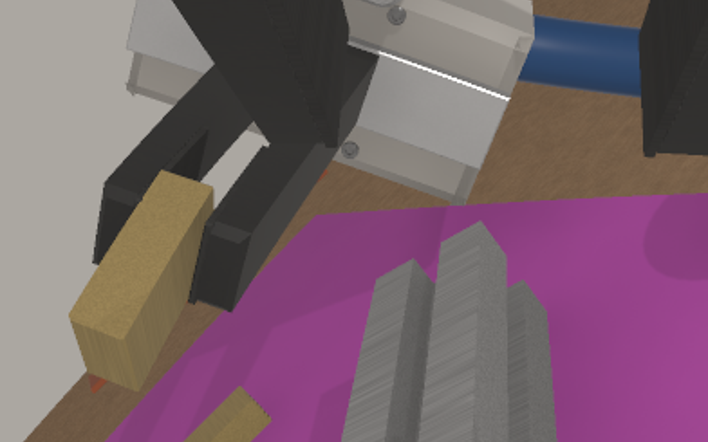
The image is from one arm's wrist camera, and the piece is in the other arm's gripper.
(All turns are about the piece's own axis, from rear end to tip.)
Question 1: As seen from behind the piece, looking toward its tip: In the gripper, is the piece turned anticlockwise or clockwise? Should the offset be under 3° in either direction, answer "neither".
clockwise
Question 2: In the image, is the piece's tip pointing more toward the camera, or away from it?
toward
